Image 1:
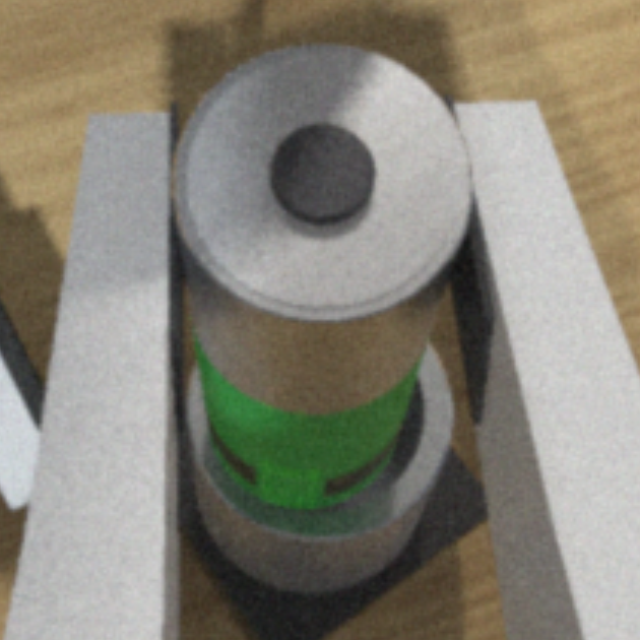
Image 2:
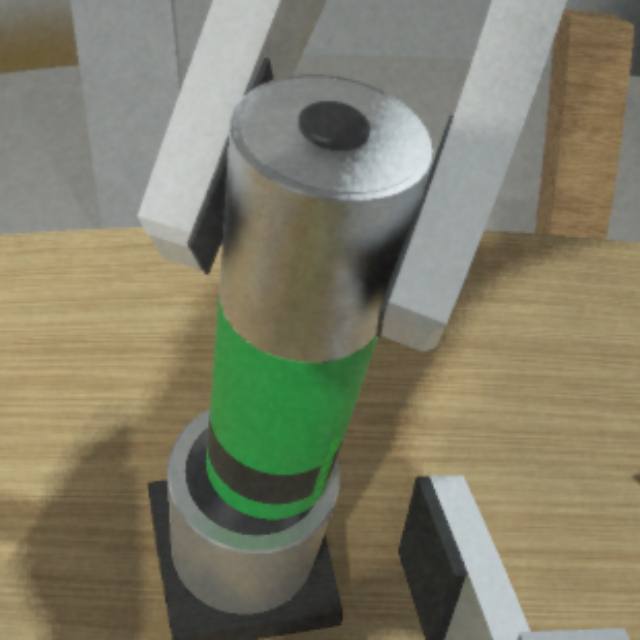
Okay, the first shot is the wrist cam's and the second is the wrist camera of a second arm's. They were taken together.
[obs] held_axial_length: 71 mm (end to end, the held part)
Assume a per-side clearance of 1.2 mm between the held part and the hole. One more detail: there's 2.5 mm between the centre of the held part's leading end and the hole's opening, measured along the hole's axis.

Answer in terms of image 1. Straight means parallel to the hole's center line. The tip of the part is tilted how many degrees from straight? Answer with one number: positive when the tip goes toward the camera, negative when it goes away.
-2°

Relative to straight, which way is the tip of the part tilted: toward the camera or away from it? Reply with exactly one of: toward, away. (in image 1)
away

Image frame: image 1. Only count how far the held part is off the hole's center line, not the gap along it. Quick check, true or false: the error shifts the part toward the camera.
True

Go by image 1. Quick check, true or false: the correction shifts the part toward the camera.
False
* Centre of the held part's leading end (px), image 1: (302,413)
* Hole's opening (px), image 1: (319,407)
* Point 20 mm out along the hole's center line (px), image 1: (326,353)
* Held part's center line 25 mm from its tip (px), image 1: (307,351)
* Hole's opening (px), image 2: (254,471)
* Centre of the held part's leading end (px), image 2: (268,463)
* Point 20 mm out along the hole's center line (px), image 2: (263,410)
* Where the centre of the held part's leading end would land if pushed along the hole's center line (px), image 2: (267,470)
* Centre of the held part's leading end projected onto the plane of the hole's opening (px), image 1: (302,419)

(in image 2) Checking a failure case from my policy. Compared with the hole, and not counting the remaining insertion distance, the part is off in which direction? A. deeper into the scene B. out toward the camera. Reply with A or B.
A

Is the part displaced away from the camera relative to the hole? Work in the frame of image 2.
Yes

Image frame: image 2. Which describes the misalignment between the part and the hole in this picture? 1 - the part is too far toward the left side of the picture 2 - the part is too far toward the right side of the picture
2

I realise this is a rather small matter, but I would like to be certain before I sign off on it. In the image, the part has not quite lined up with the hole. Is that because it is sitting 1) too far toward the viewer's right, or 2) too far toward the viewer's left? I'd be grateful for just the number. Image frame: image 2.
1

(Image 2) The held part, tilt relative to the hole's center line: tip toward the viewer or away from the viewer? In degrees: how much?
2 degrees toward

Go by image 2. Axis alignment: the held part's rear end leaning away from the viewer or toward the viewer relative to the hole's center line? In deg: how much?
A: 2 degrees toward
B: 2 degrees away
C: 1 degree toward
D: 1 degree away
B
